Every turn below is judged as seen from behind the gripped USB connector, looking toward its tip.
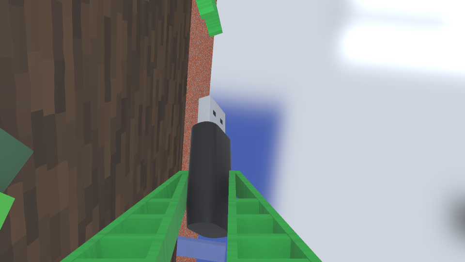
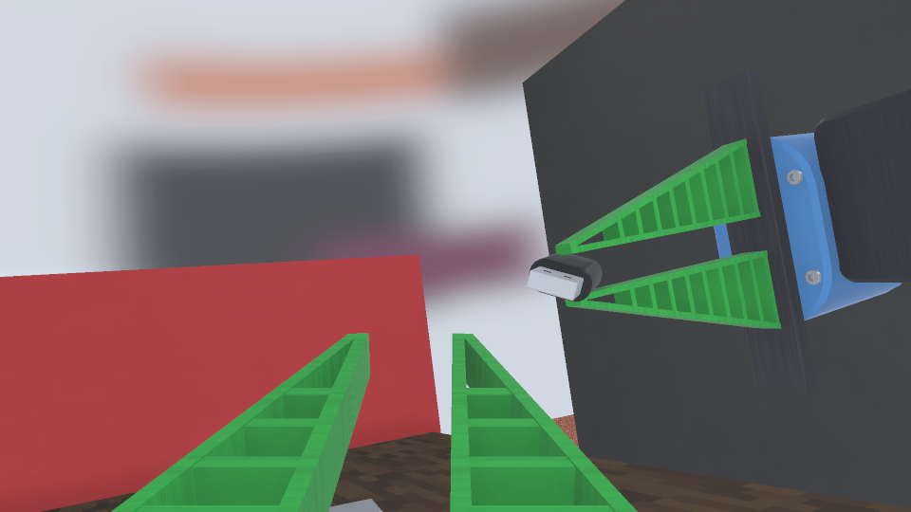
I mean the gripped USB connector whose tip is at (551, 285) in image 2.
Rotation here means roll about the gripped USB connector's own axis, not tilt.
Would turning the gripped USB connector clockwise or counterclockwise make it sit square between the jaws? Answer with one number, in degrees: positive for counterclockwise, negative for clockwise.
-24.8
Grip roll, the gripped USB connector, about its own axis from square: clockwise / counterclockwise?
counterclockwise
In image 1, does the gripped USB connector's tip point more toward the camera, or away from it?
away
